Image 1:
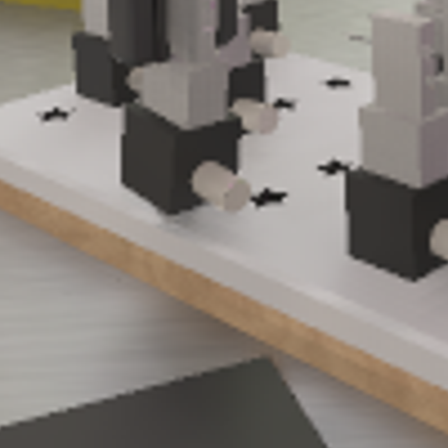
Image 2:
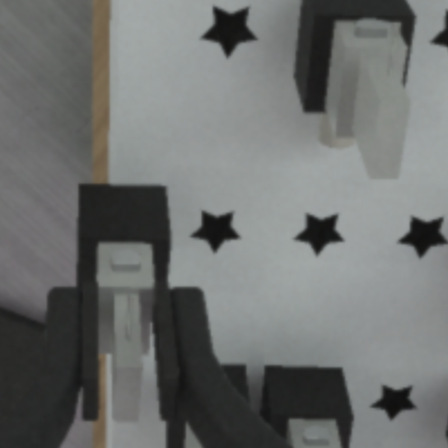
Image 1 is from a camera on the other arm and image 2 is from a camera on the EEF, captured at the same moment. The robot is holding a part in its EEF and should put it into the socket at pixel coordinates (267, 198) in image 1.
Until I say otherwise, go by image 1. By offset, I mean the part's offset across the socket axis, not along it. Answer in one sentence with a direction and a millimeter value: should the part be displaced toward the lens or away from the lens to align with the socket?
It should be displaced 6.5 mm away from the lens.
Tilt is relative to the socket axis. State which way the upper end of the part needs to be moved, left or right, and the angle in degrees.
Left, 7 degrees
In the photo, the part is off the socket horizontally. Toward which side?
The left side
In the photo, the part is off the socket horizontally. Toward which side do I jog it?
The right side
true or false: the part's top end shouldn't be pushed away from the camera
false
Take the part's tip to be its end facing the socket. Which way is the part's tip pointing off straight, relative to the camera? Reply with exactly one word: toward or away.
away
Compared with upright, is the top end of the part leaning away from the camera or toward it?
toward
